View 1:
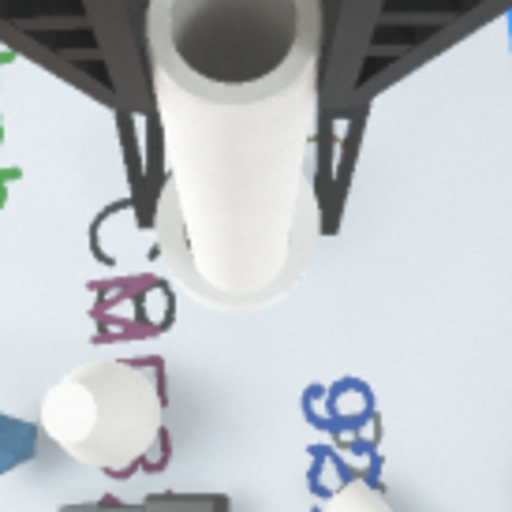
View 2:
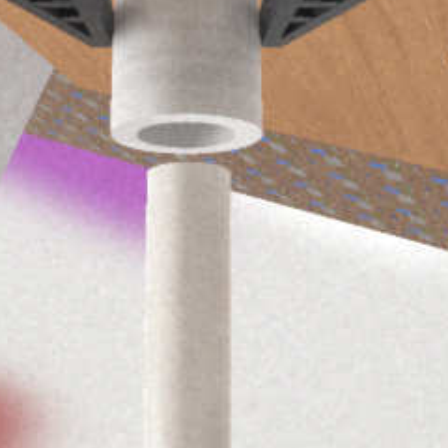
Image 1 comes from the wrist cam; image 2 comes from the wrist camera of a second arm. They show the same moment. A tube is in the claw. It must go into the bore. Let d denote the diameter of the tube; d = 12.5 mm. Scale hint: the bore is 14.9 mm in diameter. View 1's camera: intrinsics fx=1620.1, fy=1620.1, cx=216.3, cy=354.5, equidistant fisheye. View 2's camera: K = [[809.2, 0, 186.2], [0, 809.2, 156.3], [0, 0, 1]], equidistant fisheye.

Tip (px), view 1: (239, 246)
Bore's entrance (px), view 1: (237, 223)
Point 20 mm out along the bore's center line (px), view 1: (237, 207)
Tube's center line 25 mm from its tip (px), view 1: (238, 216)
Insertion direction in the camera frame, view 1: [0.01, 0.02, 1.00]
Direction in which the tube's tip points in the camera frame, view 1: [0.02, 0.08, 1.00]
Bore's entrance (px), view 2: (186, 135)
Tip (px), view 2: (189, 173)
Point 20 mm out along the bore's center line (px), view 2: (186, 271)
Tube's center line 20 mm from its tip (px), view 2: (188, 307)
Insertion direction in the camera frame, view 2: [0.00, -0.97, 0.23]
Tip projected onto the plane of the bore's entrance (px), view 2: (189, 141)
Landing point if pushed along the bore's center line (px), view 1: (239, 249)
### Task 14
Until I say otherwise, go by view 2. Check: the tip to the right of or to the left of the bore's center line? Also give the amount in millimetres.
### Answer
0 mm
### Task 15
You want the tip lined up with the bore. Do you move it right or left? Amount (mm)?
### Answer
0 mm
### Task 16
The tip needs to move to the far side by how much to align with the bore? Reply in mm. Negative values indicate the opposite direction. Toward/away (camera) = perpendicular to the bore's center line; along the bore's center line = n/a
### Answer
-4
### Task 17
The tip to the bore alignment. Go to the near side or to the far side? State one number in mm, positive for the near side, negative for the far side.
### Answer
4
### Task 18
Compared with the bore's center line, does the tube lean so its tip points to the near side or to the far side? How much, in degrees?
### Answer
3° to the far side
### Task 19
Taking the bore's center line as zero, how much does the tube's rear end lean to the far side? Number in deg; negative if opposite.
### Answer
-3
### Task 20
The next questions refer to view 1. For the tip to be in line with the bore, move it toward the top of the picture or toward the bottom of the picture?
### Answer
Up
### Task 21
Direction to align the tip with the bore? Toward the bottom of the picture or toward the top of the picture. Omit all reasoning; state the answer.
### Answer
Up
